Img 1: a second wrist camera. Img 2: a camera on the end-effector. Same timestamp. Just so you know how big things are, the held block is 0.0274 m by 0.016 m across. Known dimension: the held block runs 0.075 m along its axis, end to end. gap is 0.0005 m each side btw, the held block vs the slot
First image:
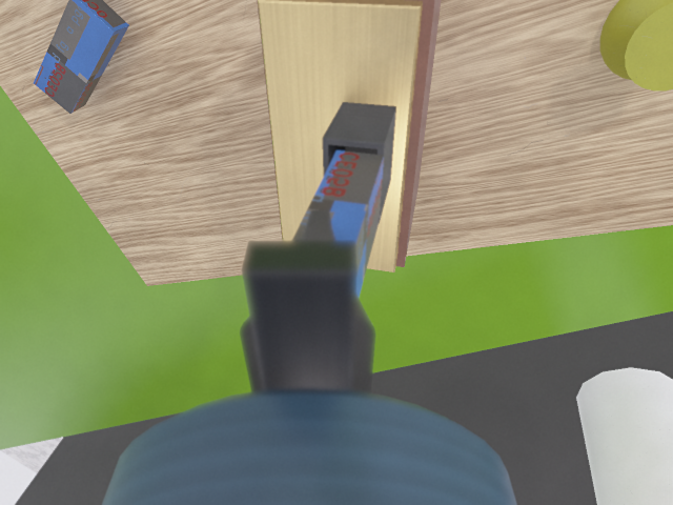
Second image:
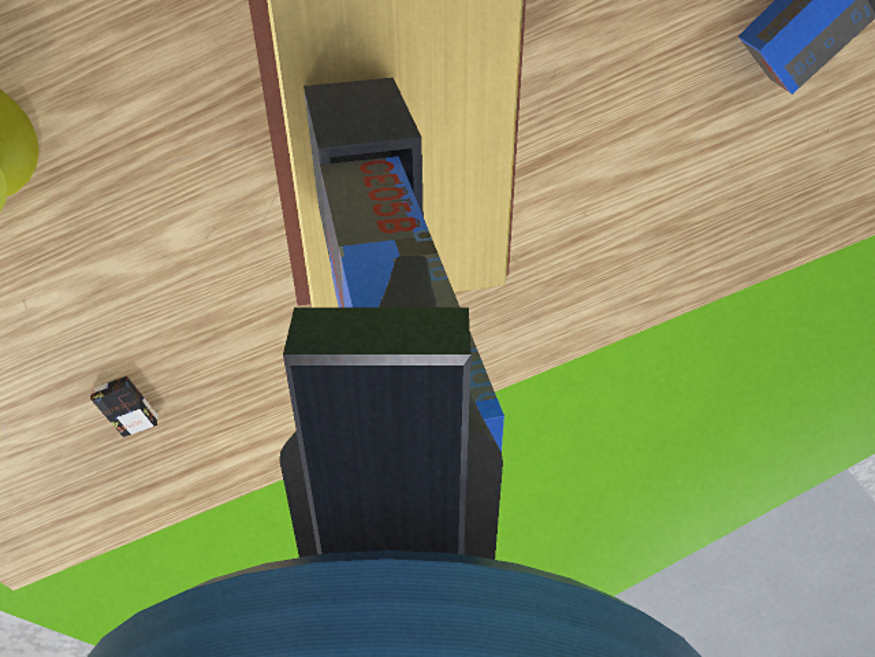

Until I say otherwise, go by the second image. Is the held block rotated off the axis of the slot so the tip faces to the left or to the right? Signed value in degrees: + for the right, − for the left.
0
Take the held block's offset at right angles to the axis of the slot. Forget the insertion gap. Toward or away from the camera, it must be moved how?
Away from the camera
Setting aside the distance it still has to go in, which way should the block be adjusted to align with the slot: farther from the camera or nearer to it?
Farther
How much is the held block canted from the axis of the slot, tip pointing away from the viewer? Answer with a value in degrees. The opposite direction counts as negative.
0
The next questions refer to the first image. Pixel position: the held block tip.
(358,187)
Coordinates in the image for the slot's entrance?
(352,183)
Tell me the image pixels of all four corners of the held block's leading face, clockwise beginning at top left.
(336,150), (383,155), (379,222), (336,216)
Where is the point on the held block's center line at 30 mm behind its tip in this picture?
(340,238)
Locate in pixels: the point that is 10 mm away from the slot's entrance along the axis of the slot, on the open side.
(346,198)
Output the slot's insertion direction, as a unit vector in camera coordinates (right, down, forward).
[0.22, -0.62, 0.75]
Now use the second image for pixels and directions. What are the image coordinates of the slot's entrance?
(375,213)
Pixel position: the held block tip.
(363,218)
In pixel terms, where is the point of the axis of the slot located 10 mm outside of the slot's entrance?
(383,237)
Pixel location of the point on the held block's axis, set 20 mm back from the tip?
(379,271)
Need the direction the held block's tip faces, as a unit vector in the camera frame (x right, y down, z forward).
[-0.22, -0.62, 0.75]
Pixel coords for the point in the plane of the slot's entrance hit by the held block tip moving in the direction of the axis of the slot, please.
(362,213)
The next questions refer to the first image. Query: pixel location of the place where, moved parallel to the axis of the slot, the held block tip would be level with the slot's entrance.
(359,184)
